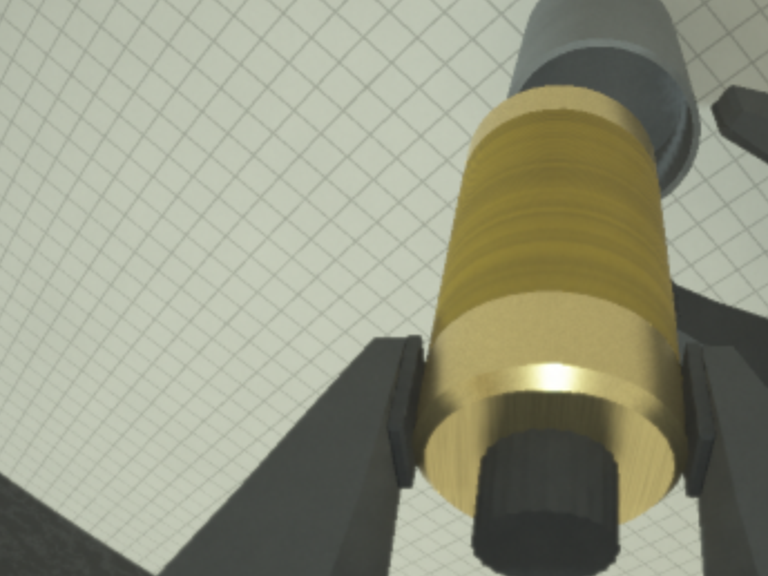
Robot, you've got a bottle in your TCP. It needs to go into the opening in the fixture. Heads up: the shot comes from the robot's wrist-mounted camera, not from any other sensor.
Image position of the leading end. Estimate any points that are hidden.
[561, 163]
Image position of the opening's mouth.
[601, 132]
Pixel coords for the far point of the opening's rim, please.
[596, 211]
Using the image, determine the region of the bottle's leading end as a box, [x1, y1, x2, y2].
[479, 90, 644, 228]
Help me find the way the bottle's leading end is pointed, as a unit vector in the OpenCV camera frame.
[0.07, -0.74, 0.67]
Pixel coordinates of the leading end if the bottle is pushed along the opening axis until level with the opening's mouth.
[563, 140]
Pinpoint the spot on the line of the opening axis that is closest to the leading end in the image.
[601, 155]
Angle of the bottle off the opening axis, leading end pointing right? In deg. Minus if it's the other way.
-1
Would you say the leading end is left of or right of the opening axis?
left
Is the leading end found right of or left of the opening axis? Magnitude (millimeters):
7.8 mm left
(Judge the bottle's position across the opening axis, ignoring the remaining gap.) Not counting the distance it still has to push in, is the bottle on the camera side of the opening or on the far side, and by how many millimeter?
On the far side, 2.3 mm.
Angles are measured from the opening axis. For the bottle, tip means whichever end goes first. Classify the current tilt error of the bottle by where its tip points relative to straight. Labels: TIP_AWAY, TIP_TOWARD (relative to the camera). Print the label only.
TIP_TOWARD
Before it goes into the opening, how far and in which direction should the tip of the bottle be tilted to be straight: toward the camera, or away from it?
6° away from the camera
